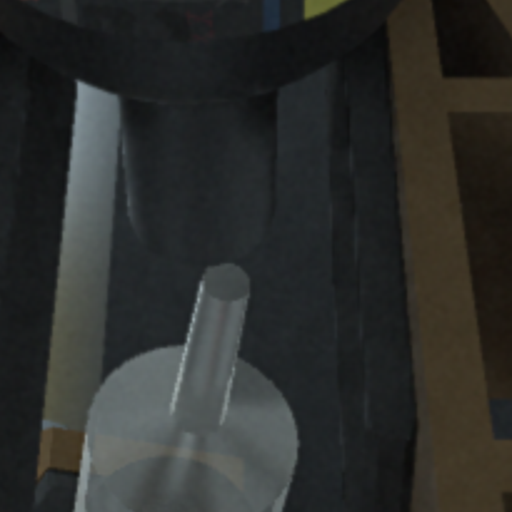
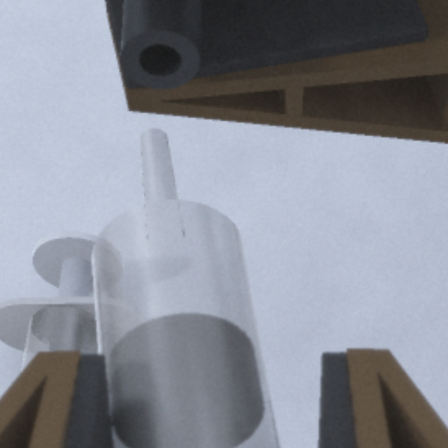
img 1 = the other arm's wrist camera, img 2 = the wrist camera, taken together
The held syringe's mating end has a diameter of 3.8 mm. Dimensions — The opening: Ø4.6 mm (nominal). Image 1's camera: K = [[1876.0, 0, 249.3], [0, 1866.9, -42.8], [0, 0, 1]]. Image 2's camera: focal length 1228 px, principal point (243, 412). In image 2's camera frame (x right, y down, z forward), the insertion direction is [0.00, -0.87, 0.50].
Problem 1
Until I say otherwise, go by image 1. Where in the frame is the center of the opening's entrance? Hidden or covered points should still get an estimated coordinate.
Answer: (201, 203)
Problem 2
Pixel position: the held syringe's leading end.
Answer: (226, 281)
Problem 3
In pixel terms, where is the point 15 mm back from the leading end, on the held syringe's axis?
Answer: (197, 413)
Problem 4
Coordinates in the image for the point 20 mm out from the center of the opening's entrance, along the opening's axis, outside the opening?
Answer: (207, 362)
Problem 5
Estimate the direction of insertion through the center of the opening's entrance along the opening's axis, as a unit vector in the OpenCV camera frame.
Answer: [0.00, -0.64, -0.77]
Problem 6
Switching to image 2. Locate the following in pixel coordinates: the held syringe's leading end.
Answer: (153, 139)
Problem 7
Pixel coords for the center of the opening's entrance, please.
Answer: (160, 60)
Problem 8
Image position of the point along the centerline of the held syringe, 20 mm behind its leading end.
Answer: (170, 274)
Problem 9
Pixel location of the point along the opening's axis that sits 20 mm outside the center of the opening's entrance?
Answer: (154, 204)
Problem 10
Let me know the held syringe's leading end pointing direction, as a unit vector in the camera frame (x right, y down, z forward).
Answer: [-0.13, -0.78, 0.61]
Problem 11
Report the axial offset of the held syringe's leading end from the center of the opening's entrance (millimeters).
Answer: 10
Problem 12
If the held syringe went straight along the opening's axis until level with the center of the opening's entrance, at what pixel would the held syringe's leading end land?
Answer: (156, 69)
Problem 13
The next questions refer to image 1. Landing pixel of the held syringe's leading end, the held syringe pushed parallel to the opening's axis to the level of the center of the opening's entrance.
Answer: (224, 195)
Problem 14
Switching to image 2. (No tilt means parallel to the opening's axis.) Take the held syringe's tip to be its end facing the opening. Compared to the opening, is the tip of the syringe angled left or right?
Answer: Left.
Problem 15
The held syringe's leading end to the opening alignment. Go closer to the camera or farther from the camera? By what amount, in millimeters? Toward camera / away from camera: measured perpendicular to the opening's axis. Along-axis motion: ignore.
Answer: 1 mm closer
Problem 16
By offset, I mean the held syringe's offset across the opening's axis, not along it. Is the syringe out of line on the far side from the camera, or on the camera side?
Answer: On the far side from the camera, 1 mm.
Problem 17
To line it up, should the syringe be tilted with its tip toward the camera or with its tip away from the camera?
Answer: Tilt it 9° with its tip toward the camera.
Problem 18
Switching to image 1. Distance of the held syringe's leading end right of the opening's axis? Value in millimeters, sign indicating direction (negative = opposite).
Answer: 1
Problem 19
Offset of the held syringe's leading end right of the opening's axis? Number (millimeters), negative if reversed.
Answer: 1
